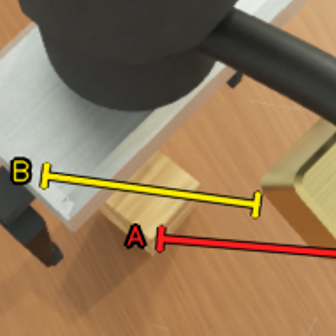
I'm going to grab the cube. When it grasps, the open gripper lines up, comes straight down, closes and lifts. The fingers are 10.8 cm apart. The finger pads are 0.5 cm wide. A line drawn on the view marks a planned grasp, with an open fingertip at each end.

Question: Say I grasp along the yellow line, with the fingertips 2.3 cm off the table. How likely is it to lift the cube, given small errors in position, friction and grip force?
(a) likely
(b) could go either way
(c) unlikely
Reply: a
